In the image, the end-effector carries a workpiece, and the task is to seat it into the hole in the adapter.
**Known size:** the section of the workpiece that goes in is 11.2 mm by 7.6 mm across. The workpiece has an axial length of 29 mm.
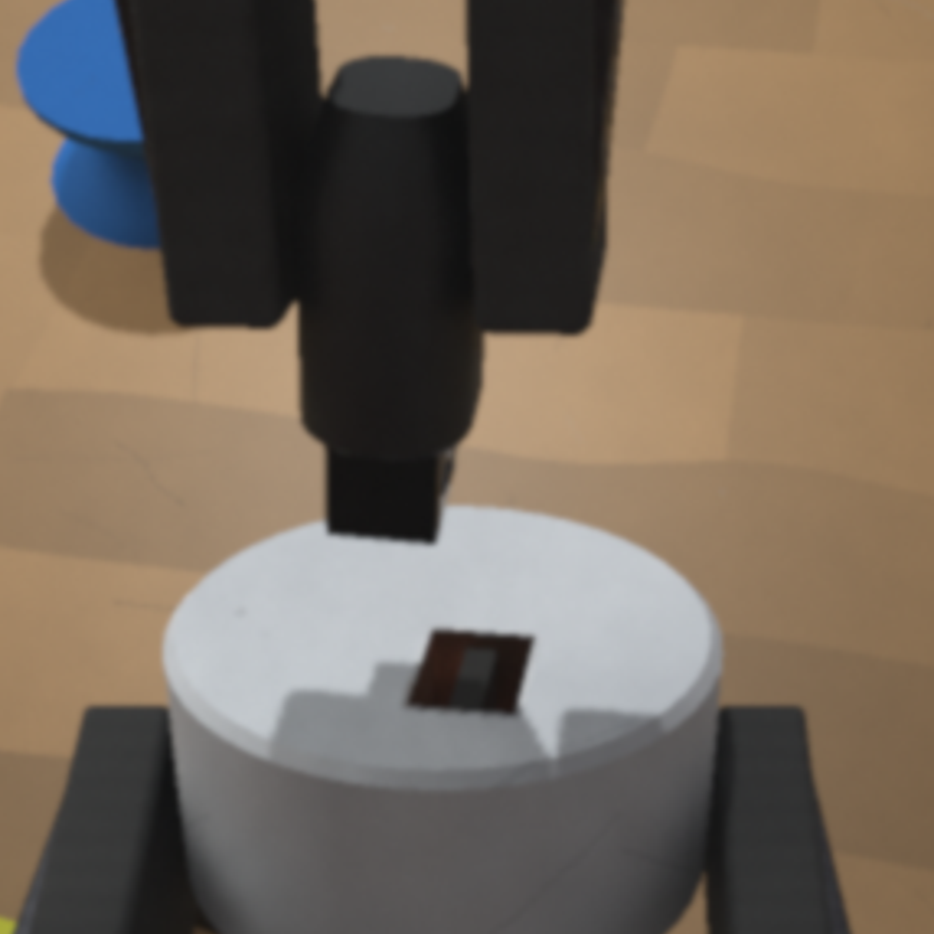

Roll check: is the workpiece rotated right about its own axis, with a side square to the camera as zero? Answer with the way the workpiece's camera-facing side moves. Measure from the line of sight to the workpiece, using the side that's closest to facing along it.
No

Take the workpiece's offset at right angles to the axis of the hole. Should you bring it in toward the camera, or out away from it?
In toward the camera

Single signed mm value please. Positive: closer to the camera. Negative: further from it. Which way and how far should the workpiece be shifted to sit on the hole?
3

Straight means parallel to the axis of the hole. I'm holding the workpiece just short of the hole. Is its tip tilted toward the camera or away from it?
Away from the camera.

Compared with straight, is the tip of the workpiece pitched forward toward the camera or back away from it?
The tip is pitched back away from the camera.

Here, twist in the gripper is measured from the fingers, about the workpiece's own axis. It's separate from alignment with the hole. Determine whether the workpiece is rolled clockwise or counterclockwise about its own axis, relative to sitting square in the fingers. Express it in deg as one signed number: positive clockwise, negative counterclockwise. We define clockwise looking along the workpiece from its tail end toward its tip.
0
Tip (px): x=392, y=501
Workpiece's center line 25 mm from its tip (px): x=394, y=144
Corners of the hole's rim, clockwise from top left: x=432, y=628, x=535, y=636, x=516, y=715, x=405, y=707
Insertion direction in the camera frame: [-0.02, 0.80, 0.59]
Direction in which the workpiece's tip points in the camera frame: [-0.06, 0.76, 0.65]
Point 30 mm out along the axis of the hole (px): x=470, y=263
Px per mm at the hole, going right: 13.6
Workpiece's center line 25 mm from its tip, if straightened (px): x=380, y=134
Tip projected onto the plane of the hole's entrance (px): x=397, y=650
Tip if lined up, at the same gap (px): x=471, y=520
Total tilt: 5 degrees
